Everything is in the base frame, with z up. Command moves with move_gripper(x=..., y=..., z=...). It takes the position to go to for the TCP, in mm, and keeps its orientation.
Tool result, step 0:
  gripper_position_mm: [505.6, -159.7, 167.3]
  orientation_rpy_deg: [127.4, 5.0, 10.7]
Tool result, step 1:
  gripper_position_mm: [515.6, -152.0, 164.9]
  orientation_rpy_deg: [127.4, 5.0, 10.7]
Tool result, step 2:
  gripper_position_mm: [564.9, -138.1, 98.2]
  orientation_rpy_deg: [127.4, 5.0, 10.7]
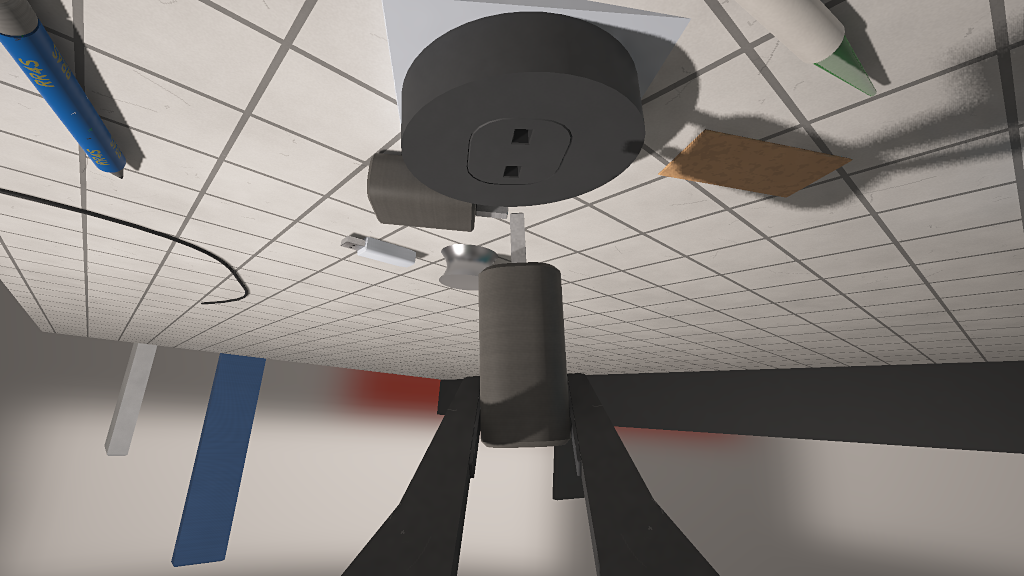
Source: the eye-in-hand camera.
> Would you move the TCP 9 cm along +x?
move_gripper(x=654.9, y=-138.1, z=98.2)

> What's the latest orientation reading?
[127.4, 5.0, 10.7]

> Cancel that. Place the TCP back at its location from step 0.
move_gripper(x=505.6, y=-159.7, z=167.3)
